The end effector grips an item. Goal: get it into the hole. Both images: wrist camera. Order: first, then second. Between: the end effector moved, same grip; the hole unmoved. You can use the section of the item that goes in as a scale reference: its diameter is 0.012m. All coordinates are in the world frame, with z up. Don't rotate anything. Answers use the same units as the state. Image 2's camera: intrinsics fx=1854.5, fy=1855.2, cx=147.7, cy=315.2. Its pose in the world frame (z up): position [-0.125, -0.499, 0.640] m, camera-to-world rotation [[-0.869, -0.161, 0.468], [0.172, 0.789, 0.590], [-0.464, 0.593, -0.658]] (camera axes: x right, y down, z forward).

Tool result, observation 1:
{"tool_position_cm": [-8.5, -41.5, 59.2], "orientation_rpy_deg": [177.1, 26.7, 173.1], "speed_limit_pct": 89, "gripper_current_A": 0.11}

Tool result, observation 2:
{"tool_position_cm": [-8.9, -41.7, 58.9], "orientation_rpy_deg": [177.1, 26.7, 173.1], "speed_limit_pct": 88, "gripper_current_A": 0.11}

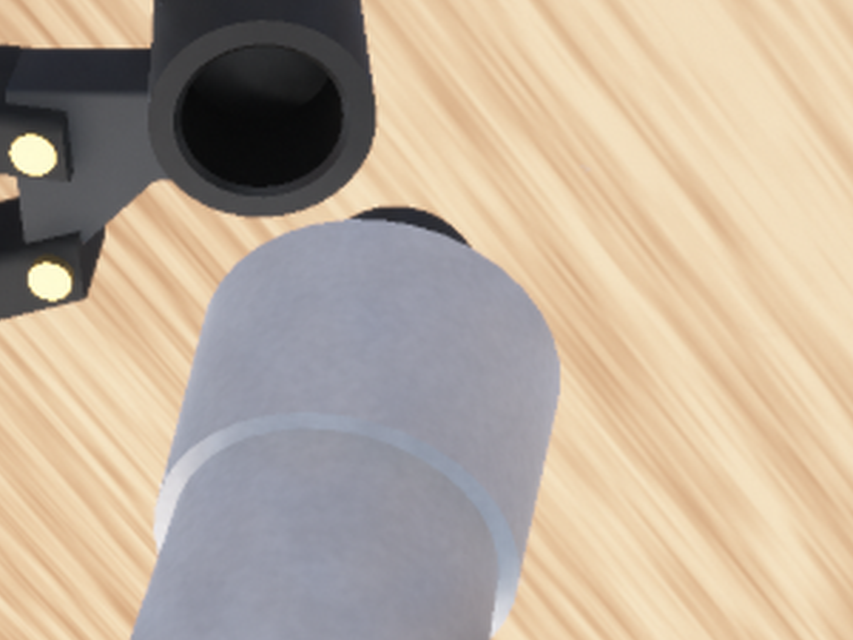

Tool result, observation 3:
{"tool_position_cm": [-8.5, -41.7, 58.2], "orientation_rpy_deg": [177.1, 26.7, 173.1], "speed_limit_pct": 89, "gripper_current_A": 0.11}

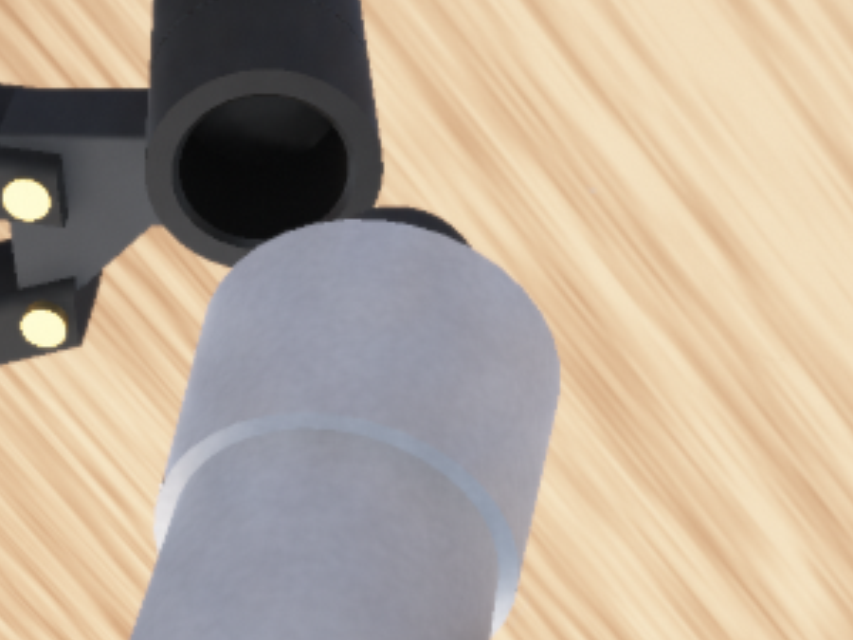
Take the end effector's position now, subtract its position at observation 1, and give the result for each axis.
[0.0, -0.2, -1.0]
